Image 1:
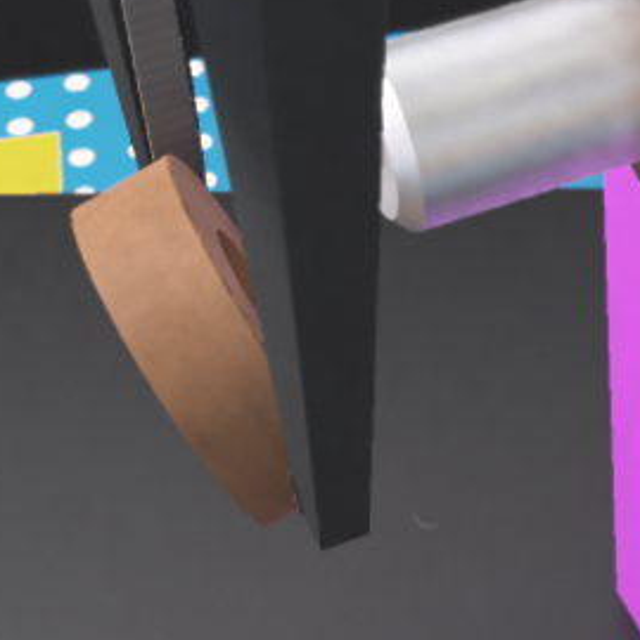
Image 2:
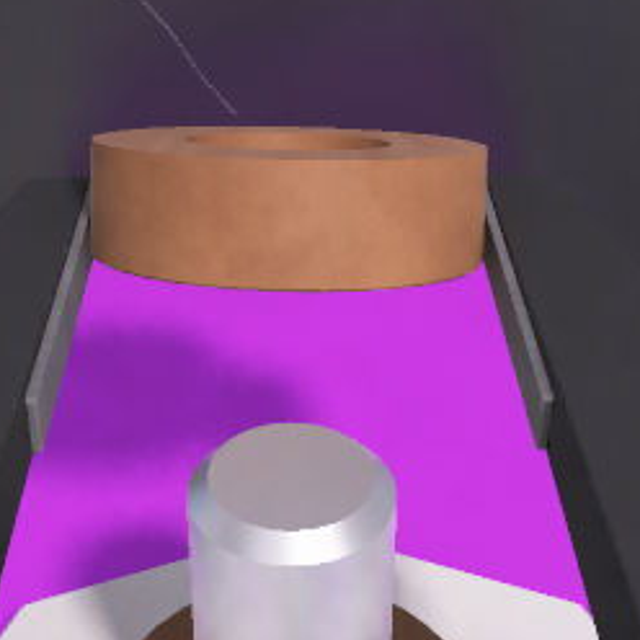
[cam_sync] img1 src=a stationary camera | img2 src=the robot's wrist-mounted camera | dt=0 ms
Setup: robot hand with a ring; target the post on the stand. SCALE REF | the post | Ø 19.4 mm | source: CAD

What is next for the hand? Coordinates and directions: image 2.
Swing the ring's rear end 20° toward the camera, pivoting on its leading end. Shift the ring 17.9 mm toward the camera. Then slide it straight on.

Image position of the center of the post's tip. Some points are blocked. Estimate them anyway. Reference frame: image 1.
(369, 147)

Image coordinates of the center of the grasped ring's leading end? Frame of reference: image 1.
(269, 313)

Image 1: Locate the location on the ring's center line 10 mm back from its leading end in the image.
(186, 361)

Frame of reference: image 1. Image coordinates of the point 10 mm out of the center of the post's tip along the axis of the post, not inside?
(275, 176)

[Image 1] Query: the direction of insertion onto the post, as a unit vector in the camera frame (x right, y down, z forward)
[0.89, -0.32, 0.32]

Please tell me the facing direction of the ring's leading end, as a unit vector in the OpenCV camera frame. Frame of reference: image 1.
[0.86, -0.51, 0.03]

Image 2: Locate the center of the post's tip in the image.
(291, 473)

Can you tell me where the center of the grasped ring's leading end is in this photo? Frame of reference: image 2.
(285, 254)

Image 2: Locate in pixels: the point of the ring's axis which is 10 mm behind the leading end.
(288, 154)

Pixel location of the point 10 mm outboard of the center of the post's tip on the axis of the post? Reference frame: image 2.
(290, 383)

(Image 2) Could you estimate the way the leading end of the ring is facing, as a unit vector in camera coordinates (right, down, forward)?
[-0.02, 0.99, 0.11]

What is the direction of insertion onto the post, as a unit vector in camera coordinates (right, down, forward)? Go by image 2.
[0.02, 0.90, 0.44]

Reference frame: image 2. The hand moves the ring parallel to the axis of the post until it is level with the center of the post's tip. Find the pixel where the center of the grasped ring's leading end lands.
(286, 362)

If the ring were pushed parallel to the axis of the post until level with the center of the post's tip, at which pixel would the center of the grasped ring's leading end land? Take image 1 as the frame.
(385, 275)

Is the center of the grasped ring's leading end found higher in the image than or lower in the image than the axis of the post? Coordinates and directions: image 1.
Lower

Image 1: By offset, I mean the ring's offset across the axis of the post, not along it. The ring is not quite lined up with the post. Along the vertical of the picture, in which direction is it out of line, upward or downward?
Downward

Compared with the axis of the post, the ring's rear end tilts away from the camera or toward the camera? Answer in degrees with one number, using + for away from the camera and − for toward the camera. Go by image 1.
+15

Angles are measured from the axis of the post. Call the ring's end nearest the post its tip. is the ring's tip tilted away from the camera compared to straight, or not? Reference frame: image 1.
no
